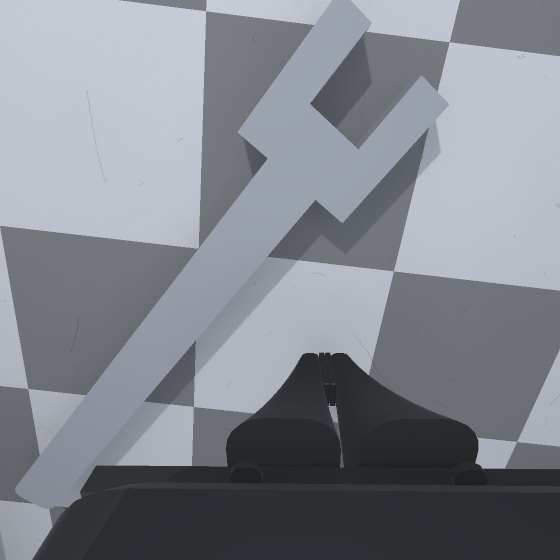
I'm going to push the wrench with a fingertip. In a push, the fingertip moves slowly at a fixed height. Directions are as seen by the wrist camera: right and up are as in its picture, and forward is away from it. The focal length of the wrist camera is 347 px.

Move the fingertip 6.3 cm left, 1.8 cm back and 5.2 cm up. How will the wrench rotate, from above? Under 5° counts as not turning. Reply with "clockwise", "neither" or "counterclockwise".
counterclockwise

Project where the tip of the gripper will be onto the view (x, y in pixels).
[76, 167]

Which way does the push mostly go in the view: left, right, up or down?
left

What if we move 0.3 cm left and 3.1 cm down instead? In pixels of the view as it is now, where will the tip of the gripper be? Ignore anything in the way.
[313, 467]
